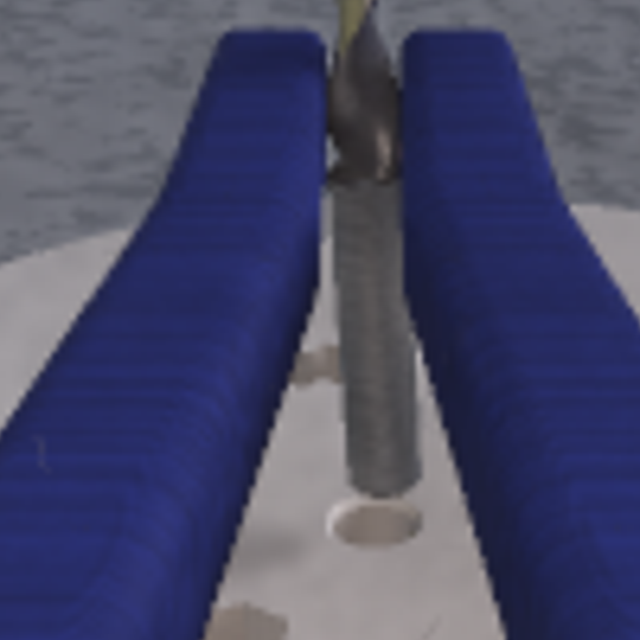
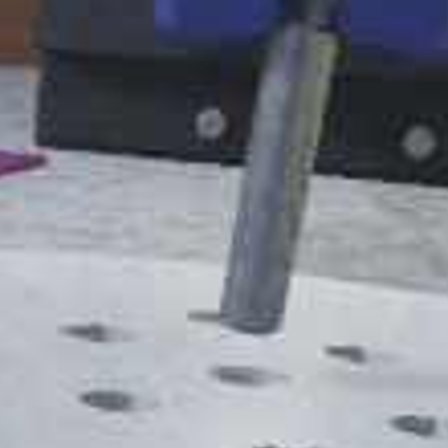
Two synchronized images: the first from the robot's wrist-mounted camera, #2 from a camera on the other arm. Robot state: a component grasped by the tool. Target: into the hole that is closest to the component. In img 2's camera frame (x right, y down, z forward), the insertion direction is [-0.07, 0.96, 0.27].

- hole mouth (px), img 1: [374, 520]
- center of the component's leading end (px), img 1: [385, 482]
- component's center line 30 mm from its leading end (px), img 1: [363, 131]
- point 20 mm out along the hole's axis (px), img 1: [374, 293]
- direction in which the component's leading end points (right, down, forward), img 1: [0.05, 0.94, 0.35]
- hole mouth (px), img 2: [250, 376]
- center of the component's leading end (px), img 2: [248, 328]
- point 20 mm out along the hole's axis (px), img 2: [279, 155]
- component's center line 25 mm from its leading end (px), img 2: [300, 49]
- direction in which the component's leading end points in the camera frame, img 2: [-0.13, 0.95, 0.27]
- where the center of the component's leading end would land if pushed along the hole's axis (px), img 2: [242, 372]
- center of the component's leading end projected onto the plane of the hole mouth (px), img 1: [385, 528]
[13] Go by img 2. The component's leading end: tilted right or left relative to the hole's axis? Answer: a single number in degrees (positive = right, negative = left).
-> -3
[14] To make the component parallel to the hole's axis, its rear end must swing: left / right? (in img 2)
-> left
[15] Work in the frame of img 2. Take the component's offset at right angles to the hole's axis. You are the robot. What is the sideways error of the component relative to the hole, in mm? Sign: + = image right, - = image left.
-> -1 mm
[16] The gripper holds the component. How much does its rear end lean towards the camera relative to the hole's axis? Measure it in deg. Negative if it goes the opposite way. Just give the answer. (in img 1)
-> 0
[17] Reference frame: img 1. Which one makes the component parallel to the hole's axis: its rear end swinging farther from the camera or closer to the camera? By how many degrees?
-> 0°
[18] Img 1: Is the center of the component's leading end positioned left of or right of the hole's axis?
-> right
